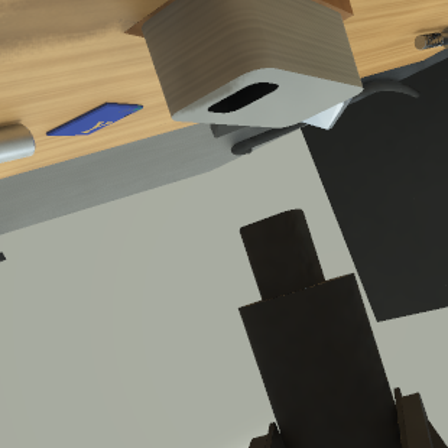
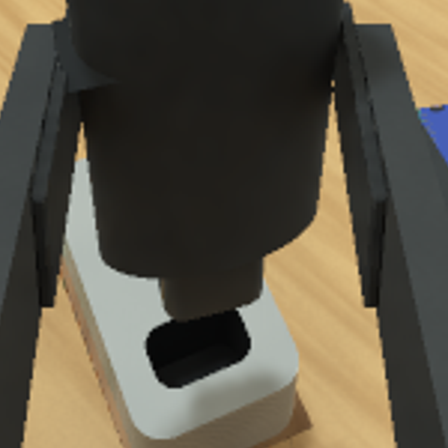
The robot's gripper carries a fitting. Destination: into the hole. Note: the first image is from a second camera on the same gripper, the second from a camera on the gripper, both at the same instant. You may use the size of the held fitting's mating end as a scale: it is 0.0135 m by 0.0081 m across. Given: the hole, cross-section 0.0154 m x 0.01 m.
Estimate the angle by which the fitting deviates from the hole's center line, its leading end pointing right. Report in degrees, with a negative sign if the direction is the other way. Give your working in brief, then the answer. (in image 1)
Leading end at (270, 218)
50 mm back along its center line: (342, 439)
If it were straight, that would be at (342, 439)
The difference has a component of 0.0 px left
At about 4.59 px/mm, that's 0.0 / 4.59 = 0.0 mm
Its back end leans asin(0.0 / 50) = 0° that way
=> 0
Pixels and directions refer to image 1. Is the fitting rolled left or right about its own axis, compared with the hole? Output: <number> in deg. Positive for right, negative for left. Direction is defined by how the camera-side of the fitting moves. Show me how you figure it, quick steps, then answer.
Across its leading end, its midline runs from (245, 227) to (296, 208)
Matched to the hole, that would run from (247, 227) to (294, 209)
So it's rolled about 9° right
=> 9
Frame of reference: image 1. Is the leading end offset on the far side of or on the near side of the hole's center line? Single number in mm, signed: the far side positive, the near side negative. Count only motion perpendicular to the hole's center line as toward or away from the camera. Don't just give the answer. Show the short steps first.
Image 1: leading end at (270, 218), hole at (243, 98)
Image 2: leading end at (209, 285), hole at (198, 343)
Let g be the gap along the axis, d the offset away from image 1's camera, and s the offset to the right in image 1
s ≈ -2.3 mm
In image 1 it looks 23.8 mm out along the axis: 0.96 g + 0.28 d = 23.8
In image 2 it looks 7.1 mm out along the axis: 0.39 g + 0.9 d + 0.2 s = 7.1
Solving: g = 25.6 mm, d = -2.7 mm
=> -2.7
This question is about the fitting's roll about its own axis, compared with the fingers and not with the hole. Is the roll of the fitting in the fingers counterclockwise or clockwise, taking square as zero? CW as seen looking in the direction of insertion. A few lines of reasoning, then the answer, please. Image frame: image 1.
Across its leading end, its midline runs from (245, 227) to (296, 208)
Square in the fingers, that would run from (242, 227) to (299, 209)
So it's rolled about 14° counterclockwise
=> counterclockwise
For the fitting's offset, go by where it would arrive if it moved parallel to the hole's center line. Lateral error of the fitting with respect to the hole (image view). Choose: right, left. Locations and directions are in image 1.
Left
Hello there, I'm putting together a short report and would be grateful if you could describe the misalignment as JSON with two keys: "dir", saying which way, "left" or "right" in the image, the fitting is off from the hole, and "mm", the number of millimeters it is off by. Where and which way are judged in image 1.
{"dir": "left", "mm": 2.3}
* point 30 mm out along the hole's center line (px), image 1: (287, 236)
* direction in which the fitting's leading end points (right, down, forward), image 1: [-0.30, -0.95, -0.11]
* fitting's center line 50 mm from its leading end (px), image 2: (210, 69)
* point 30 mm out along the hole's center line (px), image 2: (196, 248)
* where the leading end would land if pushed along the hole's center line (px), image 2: (209, 364)
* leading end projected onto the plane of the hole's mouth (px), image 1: (231, 97)
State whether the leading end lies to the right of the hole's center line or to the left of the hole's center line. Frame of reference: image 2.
right
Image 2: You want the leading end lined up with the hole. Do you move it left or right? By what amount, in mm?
left, 1.7 mm
